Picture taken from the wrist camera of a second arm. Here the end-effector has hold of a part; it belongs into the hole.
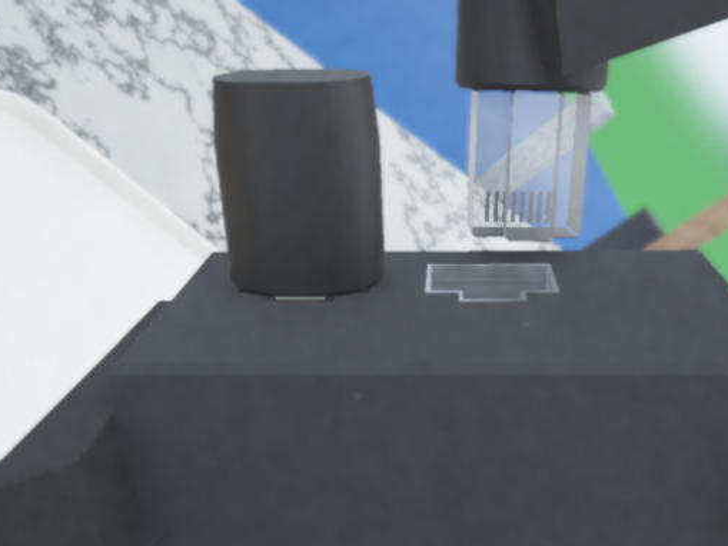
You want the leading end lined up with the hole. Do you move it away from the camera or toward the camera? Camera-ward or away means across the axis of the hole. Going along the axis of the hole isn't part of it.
Toward
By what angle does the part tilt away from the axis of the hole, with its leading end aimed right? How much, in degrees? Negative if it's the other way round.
-1.5
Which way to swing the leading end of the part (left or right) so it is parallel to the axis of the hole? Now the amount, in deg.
Right, 1.5°
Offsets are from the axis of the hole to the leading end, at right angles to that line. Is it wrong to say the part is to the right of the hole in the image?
No
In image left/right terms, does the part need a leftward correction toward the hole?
Yes
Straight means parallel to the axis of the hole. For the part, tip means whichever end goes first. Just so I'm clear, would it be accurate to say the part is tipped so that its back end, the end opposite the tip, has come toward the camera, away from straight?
No
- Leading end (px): (521, 232)
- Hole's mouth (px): (490, 277)
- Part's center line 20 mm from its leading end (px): (533, 39)
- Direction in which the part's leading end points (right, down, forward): [-0.03, 0.95, 0.32]
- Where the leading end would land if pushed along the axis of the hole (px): (520, 252)
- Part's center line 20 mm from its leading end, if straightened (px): (528, 39)
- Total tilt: 6.8°
